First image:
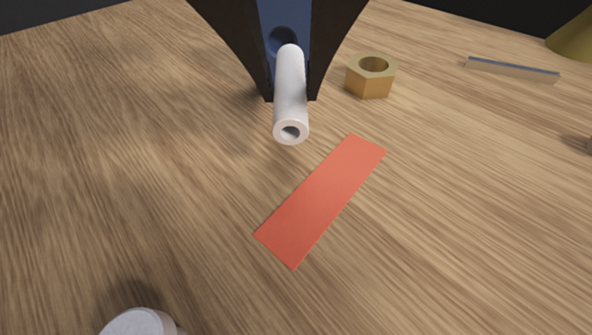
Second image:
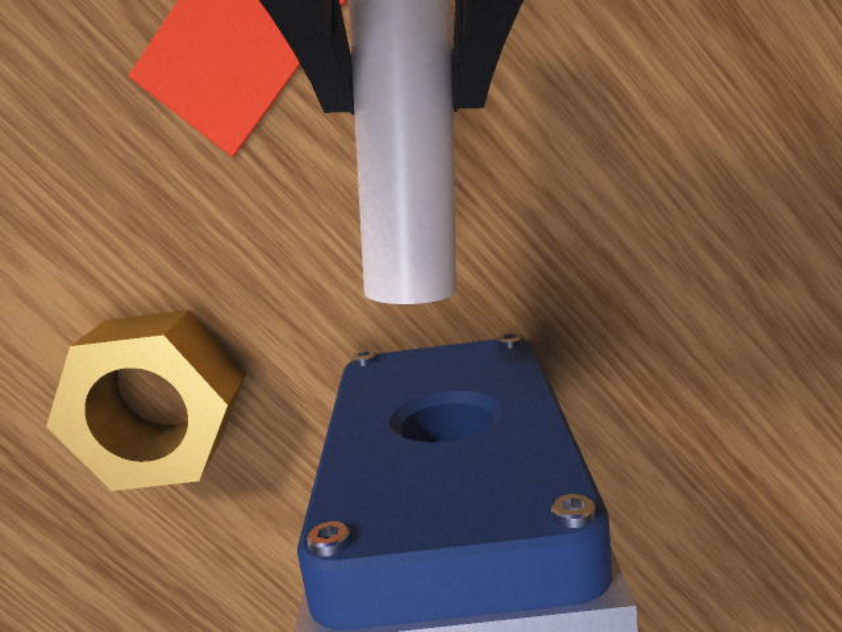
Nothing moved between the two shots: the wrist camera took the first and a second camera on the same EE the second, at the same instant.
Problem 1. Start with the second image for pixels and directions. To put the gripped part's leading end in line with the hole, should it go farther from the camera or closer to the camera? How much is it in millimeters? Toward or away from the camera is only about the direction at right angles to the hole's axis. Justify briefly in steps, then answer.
The second image: tip at (410, 291), hole at (445, 414)
The first image: tip at (290, 58), hole at (281, 43)
Let g be the gap along the axis, d the offset away from the second image's camera, and s the offset to the right in the second image
s ≈ -3.7 mm
In the second image it looks 23.9 mm out along the axis: 0.9 g + 0.43 d + 0.01 s = 23.9
In the first image it looks 8.9 mm out along the axis: 0.42 g + 0.91 d - 0.05 s = 8.9
Solving: g = 28.3 mm, d = -3.5 mm
Final answer: 3.5 mm farther
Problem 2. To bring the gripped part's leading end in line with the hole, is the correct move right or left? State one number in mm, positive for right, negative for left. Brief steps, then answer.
Tip at (410, 291), hole at (445, 414)
Gap along the axis ≈ 27.9 mm
Pushed straight in, it lands at (428, 424)
Its miss has a component of 18.3 px left
Scale that way ≈ 4.93 px/mm
Offset = 18.3 / 4.93 = 3.7 mm
Final answer: 3.7
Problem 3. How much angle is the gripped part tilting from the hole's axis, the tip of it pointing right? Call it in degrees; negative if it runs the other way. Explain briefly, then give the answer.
Tip at (410, 291)
30 mm back along its center line: (404, 127)
If it were straight, that would be at (388, 128)
The difference has a component of 16.4 px right
At about 5.65 px/mm, that's 16.4 / 5.65 = 2.9 mm
Its rear end leans asin(2.9 / 30) = 6° that way, so its tip points left
Final answer: -6
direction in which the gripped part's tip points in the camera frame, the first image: [-0.02, -0.80, 0.60]
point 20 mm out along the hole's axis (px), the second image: (433, 322)
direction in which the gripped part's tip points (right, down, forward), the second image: [0.03, 0.95, 0.30]
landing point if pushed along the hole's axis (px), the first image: (286, 38)
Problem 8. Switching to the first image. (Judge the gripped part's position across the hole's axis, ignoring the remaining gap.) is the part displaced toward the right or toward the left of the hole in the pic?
toward the right
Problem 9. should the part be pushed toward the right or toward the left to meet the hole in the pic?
toward the left
